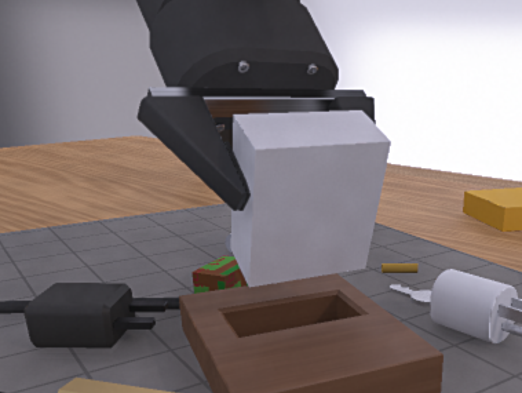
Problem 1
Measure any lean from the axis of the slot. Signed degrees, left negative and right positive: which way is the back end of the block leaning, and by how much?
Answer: +6°
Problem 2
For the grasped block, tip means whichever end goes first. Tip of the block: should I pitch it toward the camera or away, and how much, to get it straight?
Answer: Toward, 20°
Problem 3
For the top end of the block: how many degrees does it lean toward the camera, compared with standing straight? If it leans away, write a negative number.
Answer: +20°
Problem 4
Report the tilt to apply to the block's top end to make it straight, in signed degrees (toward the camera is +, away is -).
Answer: -20°
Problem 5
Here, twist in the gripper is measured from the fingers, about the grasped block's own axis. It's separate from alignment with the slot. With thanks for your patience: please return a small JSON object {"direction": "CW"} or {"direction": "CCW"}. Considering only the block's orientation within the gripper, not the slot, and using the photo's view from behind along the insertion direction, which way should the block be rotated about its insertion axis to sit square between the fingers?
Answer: {"direction": "CCW"}
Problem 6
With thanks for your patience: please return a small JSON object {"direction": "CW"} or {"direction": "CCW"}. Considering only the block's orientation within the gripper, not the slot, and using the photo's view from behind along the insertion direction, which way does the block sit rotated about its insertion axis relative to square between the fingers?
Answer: {"direction": "CW"}
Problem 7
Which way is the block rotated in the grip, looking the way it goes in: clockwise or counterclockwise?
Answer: clockwise
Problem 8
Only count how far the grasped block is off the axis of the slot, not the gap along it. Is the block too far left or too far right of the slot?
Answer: right
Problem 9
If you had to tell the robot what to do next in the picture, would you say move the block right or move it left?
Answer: I'd say move it left.
